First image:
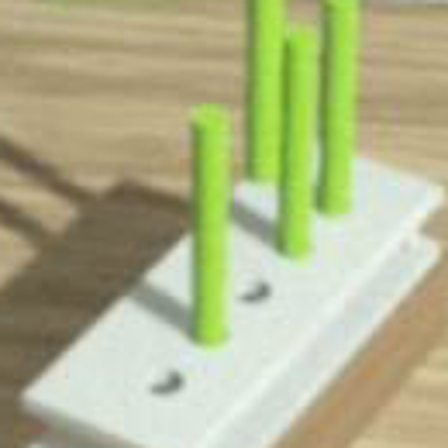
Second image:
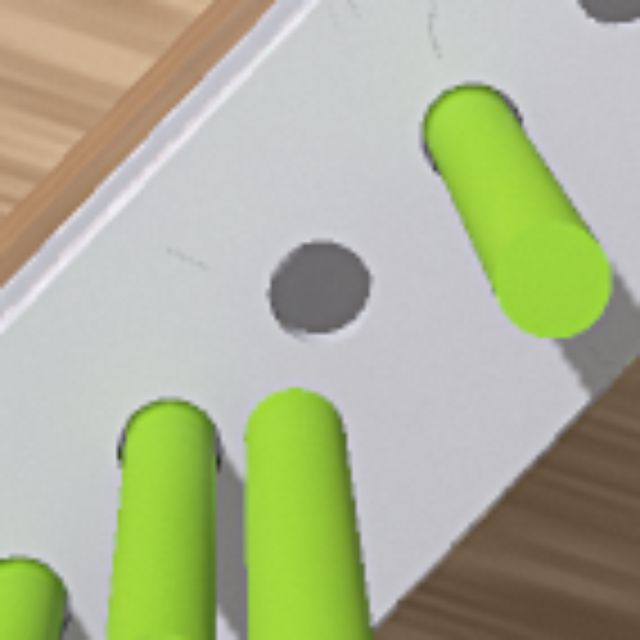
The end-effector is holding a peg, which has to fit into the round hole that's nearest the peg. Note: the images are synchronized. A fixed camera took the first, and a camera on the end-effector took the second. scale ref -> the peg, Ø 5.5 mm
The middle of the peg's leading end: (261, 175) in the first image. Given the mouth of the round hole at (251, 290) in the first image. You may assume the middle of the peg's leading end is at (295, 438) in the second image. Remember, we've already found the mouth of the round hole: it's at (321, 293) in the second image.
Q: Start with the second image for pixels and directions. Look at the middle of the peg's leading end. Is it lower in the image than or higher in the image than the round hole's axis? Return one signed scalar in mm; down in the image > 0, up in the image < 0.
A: 3.6

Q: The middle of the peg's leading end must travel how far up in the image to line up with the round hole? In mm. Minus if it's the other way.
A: 3.6
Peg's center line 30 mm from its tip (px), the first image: (264, 13)
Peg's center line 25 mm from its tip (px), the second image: (307, 595)
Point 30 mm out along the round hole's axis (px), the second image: (344, 420)
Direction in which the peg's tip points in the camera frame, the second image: [-0.01, -0.03, 1.00]
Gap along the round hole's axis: 19.8 mm
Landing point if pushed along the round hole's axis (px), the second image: (285, 352)
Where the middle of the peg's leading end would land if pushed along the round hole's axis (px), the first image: (260, 275)

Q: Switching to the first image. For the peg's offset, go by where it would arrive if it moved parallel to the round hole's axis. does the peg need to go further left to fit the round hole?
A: yes
